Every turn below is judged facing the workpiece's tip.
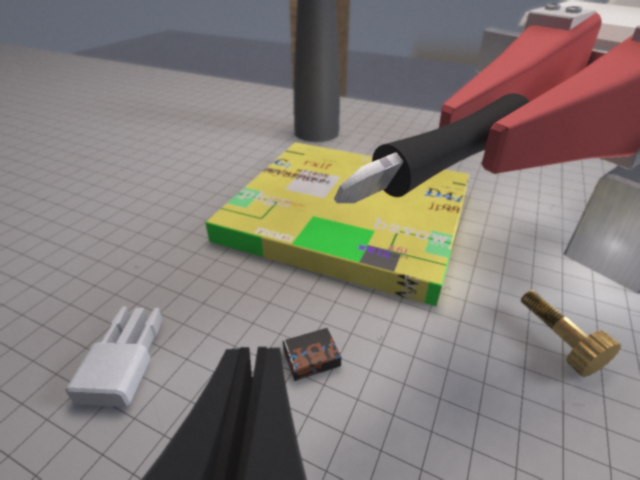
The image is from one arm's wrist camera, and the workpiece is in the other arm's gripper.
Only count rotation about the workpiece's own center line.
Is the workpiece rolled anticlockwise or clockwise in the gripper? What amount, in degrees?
clockwise, 27°
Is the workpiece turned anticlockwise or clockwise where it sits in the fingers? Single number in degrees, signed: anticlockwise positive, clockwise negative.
-27
